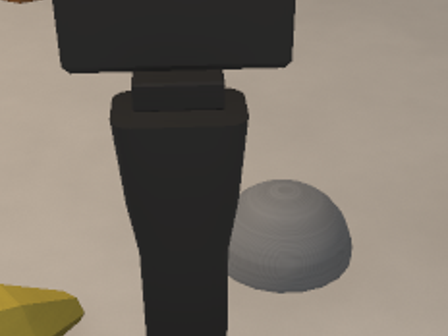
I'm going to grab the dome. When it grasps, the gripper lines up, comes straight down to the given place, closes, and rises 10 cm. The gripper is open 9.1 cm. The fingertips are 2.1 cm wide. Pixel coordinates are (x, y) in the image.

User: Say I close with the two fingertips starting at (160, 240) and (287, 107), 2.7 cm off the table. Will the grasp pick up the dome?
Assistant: No.
